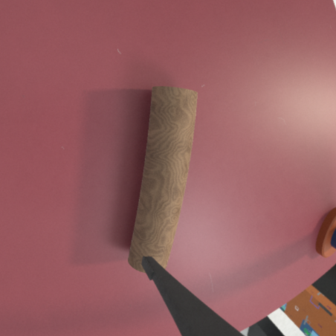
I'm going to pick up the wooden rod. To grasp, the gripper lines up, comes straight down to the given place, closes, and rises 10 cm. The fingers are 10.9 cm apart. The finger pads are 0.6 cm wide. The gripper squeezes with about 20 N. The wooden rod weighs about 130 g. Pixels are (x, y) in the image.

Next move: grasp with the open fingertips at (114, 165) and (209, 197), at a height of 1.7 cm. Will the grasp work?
Yes.
